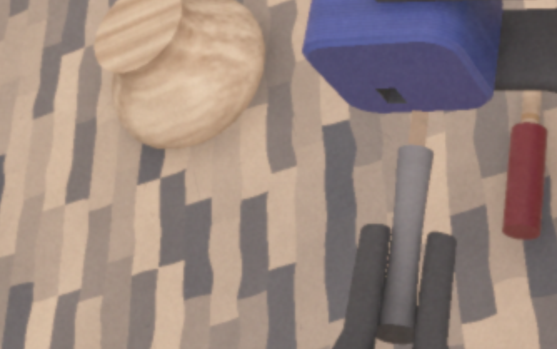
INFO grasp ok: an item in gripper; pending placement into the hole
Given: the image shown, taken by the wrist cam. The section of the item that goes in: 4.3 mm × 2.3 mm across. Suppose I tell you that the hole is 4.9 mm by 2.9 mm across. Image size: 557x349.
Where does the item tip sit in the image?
[419, 117]
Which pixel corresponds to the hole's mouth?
[391, 95]
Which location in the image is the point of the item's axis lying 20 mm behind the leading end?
[404, 256]
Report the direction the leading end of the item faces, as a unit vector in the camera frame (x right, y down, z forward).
[0.10, -0.90, 0.42]
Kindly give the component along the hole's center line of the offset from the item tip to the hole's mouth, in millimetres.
6.5
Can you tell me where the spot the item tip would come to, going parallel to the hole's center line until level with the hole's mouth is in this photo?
[425, 75]
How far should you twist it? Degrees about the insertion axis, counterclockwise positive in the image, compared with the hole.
+23
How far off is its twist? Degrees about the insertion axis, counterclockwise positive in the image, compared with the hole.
-23
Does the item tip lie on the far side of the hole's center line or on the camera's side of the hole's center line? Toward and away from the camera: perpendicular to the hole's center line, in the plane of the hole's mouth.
Camera's side
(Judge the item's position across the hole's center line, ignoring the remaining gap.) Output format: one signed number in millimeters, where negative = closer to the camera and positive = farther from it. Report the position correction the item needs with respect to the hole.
8.6
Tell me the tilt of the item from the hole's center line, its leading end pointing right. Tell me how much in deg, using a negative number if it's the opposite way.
-1
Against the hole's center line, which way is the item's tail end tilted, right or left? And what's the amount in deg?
1° right
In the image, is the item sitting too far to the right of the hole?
Yes
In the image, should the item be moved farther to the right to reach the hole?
No
